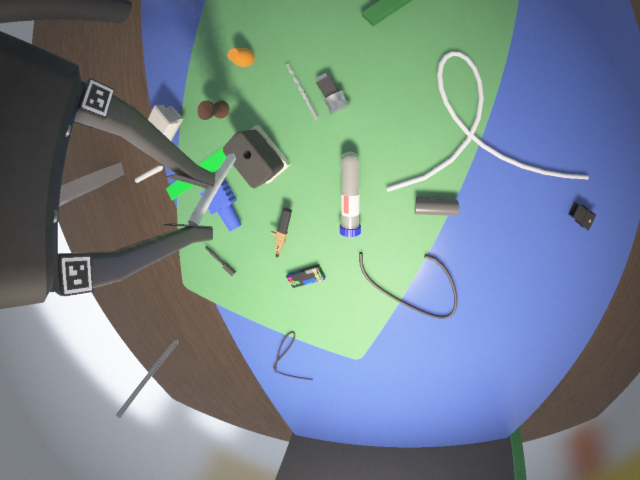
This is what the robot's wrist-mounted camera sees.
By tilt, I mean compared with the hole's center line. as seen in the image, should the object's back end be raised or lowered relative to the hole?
it should be raised.

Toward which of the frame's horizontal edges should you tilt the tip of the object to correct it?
Toward the bottom edge

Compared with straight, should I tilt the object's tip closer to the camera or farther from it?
Farther from the camera.

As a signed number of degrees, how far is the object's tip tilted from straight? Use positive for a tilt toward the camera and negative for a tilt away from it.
+6°

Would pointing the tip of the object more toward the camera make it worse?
Yes

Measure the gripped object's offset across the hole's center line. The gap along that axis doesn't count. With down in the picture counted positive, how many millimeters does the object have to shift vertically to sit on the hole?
4.2 mm
